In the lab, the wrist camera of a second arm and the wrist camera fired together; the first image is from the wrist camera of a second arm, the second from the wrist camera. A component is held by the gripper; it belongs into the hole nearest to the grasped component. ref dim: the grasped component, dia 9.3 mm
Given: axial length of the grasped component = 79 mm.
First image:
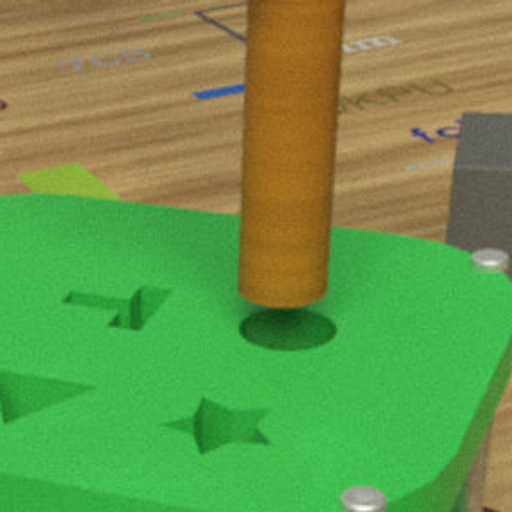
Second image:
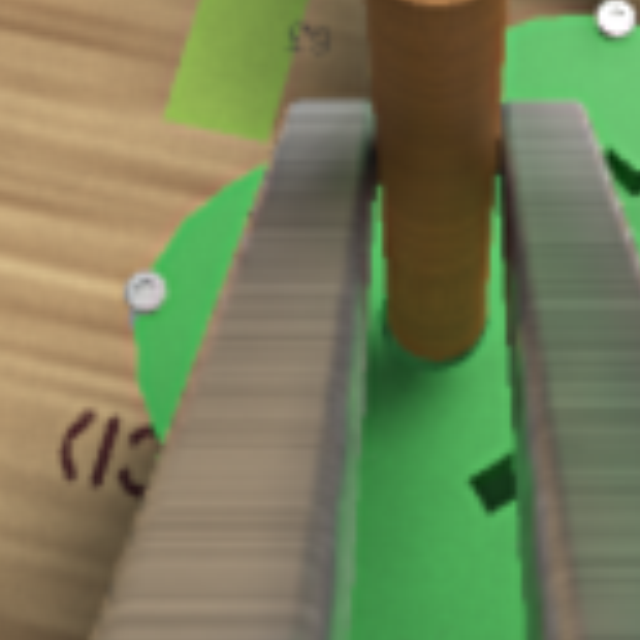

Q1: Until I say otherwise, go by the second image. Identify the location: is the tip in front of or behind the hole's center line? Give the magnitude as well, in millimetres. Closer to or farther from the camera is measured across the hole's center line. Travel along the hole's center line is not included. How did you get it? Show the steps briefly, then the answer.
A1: The second image: tip at (436, 311), hole at (433, 317)
The first image: tip at (282, 288), hole at (287, 329)
Let g be the gap along the axis, d the offset away from the second image's camera, and s the offset to the right in the second image
s ≈ 0.3 mm
In the second image it looks 0.5 mm out along the axis: 0.28 g + 0.96 d = 0.5
In the first image it looks 4.3 mm out along the axis: 0.89 g - 0.33 d - 0.31 s = 4.3
Solving: g = 4.6 mm, d = -0.8 mm
So: in front, 0.8 mm
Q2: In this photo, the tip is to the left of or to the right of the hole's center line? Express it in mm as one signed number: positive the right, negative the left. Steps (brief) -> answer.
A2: Tip at (436, 311), hole at (433, 317)
Gap along the axis ≈ 4.6 mm
Pushed straight in, it lands at (436, 325)
Its miss has a component of 3.2 px to the right
Scale that way ≈ 10.49 px/mm
Offset = 3.2 / 10.49 = 0.3 mm
So: +0.3
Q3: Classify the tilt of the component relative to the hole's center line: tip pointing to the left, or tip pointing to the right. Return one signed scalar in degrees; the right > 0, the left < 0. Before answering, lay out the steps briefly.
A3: Tip at (436, 311)
50 mm back along its center line: (436, 113)
If it were straight, that would be at (436, 113)
The difference has a component of 0.0 px to the left
At about 13.74 px/mm, that's 0.0 / 13.74 = 0.0 mm
Its tail end leans asin(0.0 / 50) = 0° that way
So: 0
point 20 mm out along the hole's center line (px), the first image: (296, 150)
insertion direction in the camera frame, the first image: [0.07, 0.84, 0.54]
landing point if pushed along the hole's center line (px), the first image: (280, 327)
